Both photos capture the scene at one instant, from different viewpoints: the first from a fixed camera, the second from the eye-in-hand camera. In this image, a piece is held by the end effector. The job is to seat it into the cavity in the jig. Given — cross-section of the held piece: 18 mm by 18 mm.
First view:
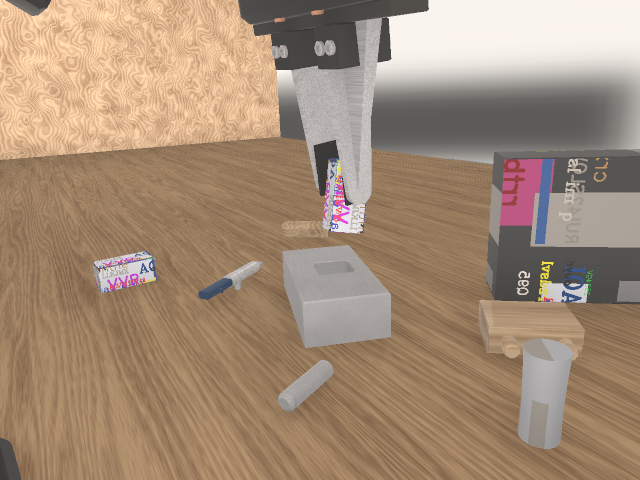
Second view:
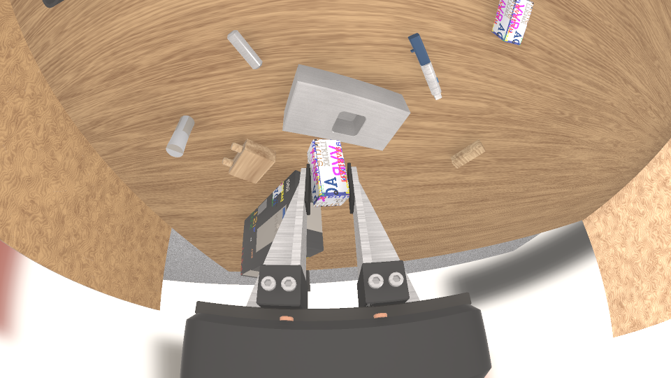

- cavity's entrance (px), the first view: (333, 266)
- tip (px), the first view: (342, 230)
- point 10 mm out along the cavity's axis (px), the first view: (333, 250)
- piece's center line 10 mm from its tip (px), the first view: (344, 211)
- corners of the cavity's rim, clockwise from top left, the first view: (312, 262), (346, 259), (355, 271), (319, 274)
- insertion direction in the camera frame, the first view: [0.04, 0.96, 0.29]
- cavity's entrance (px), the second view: (348, 124)
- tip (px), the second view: (323, 147)
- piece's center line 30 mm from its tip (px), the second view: (330, 191)
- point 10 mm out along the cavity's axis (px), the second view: (350, 134)
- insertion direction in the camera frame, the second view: [-0.09, -0.84, 0.54]
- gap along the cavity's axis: 0.0272 m
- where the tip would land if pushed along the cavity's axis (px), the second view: (321, 119)
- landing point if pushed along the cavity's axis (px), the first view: (343, 279)
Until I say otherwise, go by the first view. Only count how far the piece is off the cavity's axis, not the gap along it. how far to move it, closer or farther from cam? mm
farther, 20.3 mm
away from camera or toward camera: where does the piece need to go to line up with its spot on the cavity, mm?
away from camera, 20.3 mm
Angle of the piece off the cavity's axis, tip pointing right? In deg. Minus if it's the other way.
-7
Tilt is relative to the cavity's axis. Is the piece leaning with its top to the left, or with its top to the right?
Top to the right
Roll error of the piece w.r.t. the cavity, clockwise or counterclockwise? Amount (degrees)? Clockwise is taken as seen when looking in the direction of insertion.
counterclockwise, 4°
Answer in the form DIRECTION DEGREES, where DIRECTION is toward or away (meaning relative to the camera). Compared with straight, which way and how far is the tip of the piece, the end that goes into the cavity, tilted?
toward 10
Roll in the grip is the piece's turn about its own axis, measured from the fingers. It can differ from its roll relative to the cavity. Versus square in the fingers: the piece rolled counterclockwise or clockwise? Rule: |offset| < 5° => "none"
clockwise
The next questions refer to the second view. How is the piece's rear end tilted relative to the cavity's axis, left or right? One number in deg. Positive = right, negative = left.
3
